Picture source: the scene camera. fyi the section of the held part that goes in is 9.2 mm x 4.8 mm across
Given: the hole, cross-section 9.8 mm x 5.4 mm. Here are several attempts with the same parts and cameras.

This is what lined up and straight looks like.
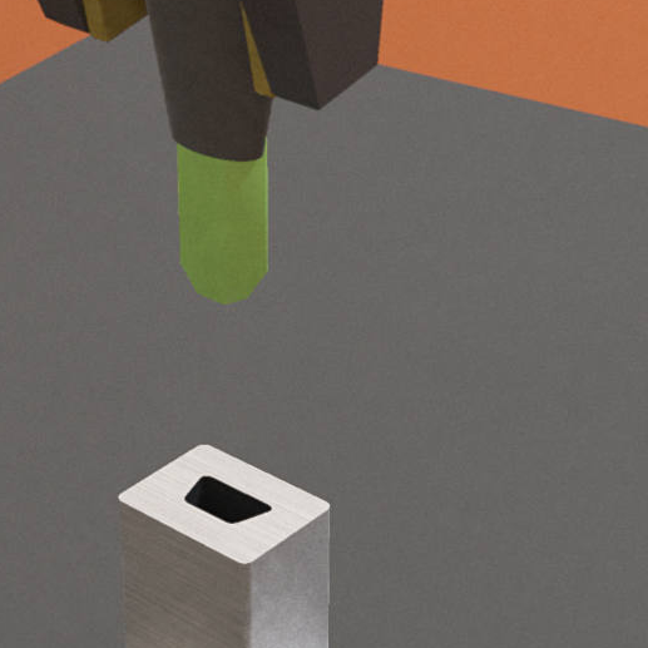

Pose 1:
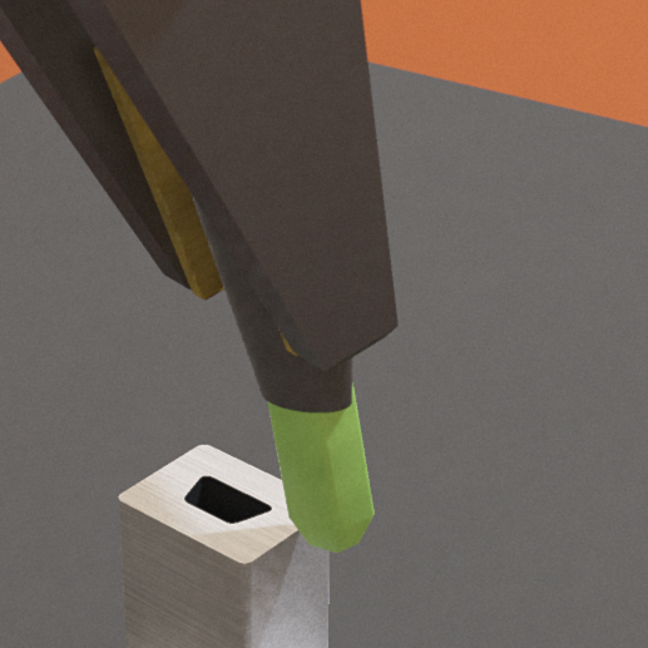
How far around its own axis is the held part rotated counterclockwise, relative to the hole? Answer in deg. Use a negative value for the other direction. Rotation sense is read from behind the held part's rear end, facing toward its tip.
+0.3
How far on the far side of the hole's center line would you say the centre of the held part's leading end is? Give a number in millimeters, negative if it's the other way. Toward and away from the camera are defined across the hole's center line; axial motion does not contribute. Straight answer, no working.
-8.1
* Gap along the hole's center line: 0.6 mm

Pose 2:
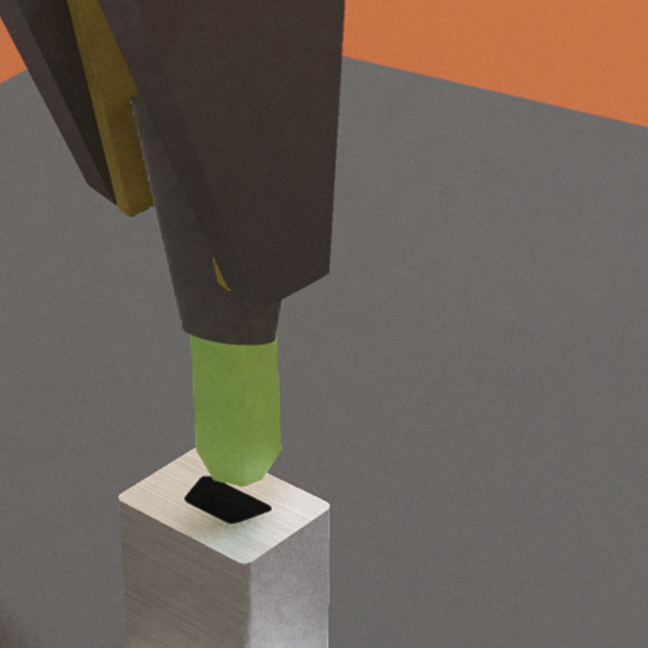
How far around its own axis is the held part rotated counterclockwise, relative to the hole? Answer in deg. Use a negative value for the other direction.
+9.5
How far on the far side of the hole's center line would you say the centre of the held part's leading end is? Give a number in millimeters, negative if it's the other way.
+1.0
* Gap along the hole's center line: 2.2 mm

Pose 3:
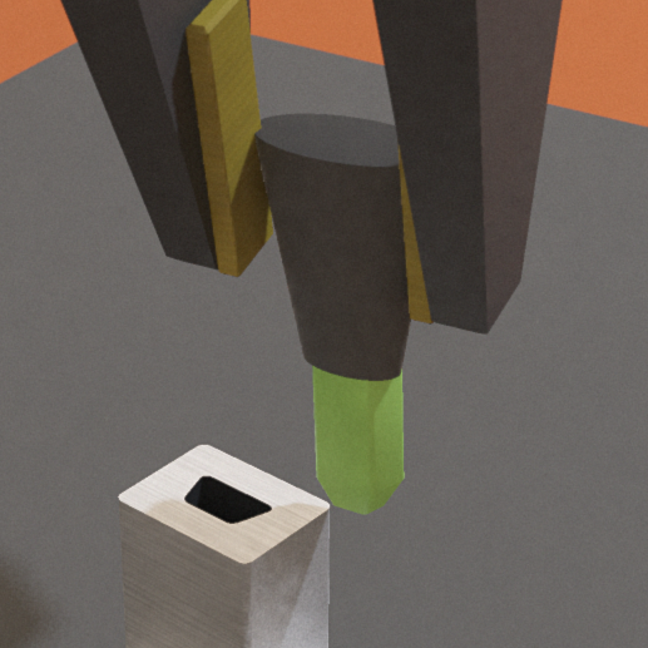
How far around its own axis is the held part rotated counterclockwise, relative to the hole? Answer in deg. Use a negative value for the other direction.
+8.1
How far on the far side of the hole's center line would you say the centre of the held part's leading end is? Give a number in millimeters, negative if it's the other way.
-3.1
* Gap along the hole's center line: 2.0 mm

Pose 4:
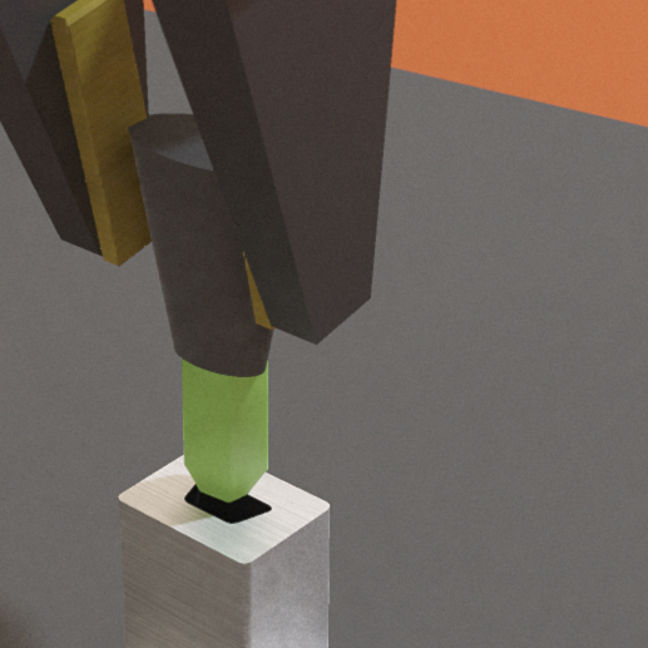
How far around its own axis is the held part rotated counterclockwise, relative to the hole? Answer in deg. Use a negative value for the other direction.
+6.9
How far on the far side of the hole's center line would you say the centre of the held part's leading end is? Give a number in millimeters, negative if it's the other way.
+1.8
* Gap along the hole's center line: 0.2 mm

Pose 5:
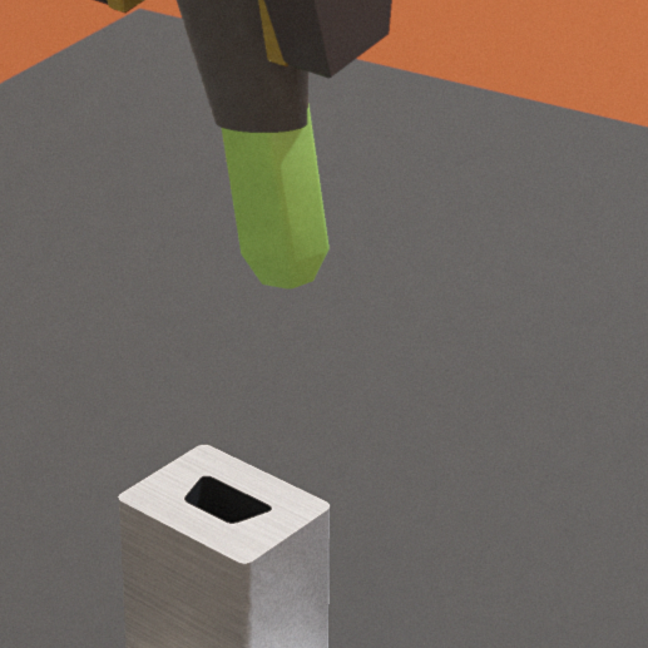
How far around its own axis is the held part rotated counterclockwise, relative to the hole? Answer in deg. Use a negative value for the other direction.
+0.4
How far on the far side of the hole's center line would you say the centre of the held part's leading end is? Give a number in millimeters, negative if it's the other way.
-1.2
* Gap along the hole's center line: 27.0 mm

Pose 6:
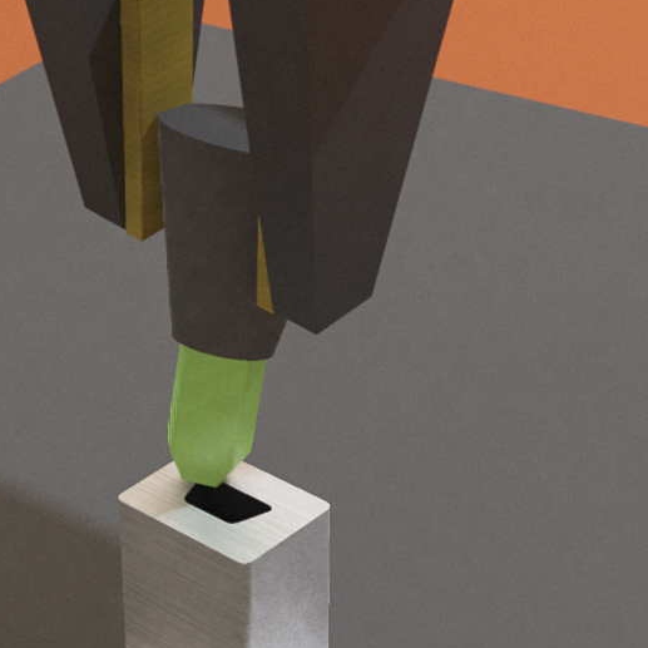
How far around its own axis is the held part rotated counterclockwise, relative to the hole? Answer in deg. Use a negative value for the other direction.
+30.9
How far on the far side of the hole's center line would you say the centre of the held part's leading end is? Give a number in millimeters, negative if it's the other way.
+3.9
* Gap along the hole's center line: 0.6 mm

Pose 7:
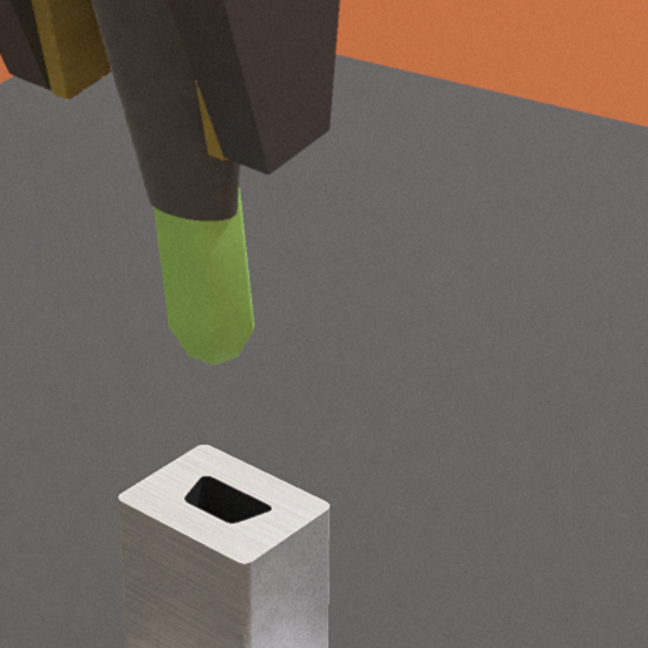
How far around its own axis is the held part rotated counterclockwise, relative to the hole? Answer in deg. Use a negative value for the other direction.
-1.6
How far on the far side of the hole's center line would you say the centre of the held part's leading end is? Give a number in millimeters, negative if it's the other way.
-1.9
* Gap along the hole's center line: 19.2 mm
